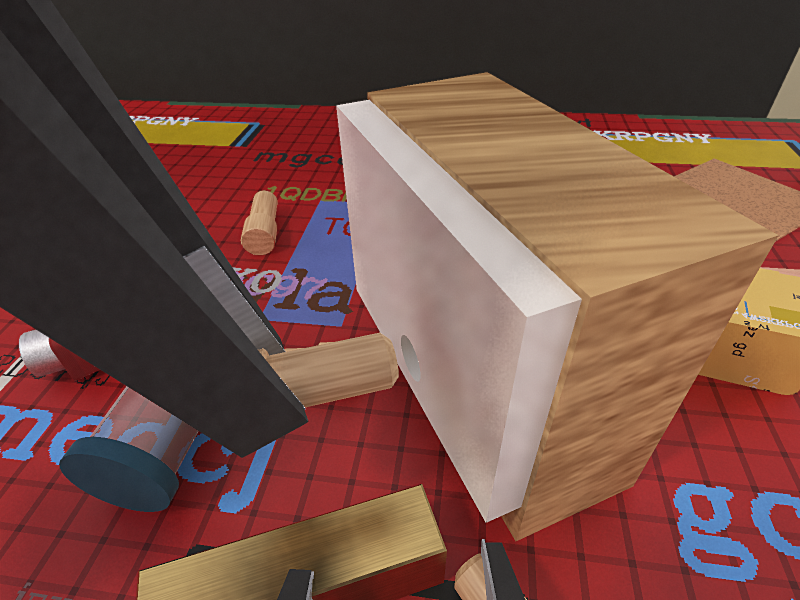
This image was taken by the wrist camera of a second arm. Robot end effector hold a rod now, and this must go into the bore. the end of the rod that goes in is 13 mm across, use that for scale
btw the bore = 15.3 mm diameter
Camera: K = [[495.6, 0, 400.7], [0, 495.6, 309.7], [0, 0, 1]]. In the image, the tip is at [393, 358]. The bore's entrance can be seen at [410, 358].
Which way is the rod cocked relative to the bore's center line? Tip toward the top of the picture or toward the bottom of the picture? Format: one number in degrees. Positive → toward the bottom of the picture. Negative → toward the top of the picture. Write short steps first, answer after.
Tip at [393, 358]
20 mm back along its center line: [307, 376]
If it were straight, that would be at [309, 385]
The difference has a component of 9.3 px toward the top of the picture
At about 4.51 px/mm, that's 9.3 / 4.51 = 2.1 mm
Its rear end leans asin(2.1 / 20) = 6° that way, so its tip points toward the bottom of the picture
Final answer: 6
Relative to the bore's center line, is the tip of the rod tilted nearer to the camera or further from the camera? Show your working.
If it were straight, the rod would be seen about 77° from end-on
It's seen about 82° from end-on
Its rear end leans 82 - 77 = 5° further from the camera, so its tip points nearer to the camera
Final answer: nearer
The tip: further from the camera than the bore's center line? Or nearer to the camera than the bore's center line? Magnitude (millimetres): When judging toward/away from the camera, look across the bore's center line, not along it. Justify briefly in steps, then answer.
Tip at [393, 358], bore at [410, 358]
Gap along the axis ≈ 13.8 mm
Pushed straight in, it lands at [447, 340]
Its miss has a component of 39.7 px nearer to the camera
Scale that way ≈ 1.07 px/mm
Offset = 39.7 / 1.07 = 37.1 mm
Final answer: 37.1 mm nearer
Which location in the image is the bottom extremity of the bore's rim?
[418, 381]
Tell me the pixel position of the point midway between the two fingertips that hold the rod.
[265, 395]
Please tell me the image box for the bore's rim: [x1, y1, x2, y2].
[400, 334, 420, 381]
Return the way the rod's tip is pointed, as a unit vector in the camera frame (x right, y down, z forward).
[0.97, -0.19, 0.17]
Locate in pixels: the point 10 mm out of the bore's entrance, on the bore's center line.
[380, 368]
